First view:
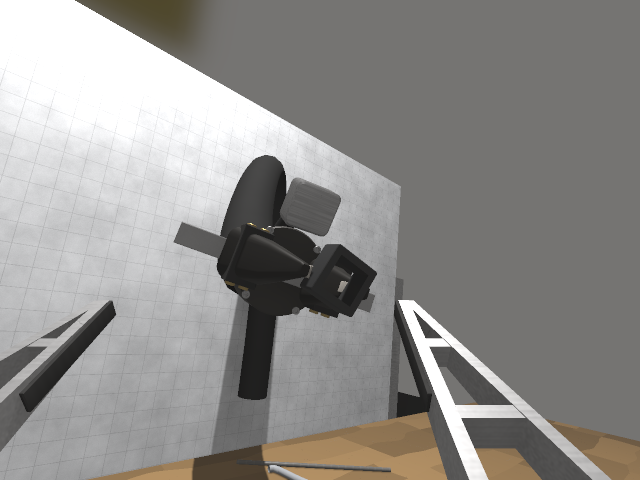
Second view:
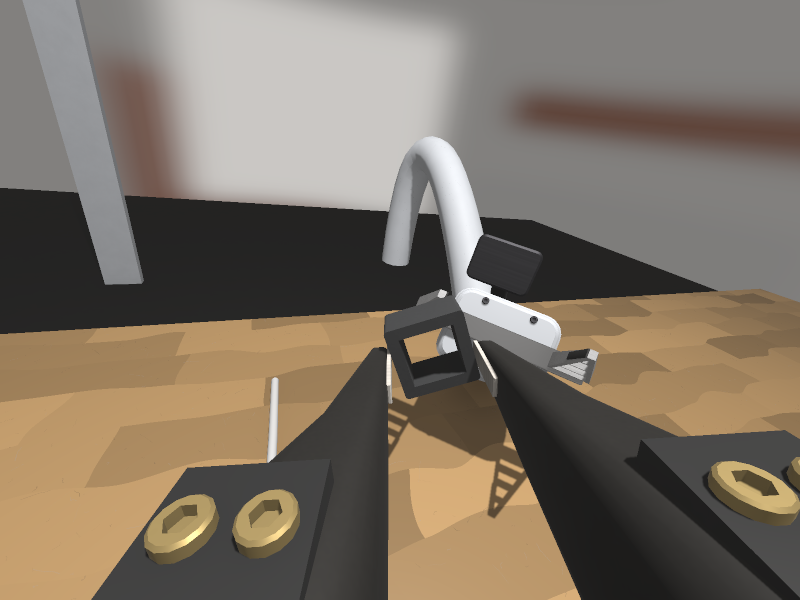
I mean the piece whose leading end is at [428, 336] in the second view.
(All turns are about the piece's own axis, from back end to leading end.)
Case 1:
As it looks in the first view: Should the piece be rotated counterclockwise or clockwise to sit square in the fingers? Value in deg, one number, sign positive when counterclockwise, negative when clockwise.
14
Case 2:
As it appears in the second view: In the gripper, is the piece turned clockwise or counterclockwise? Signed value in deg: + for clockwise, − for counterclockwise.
-14
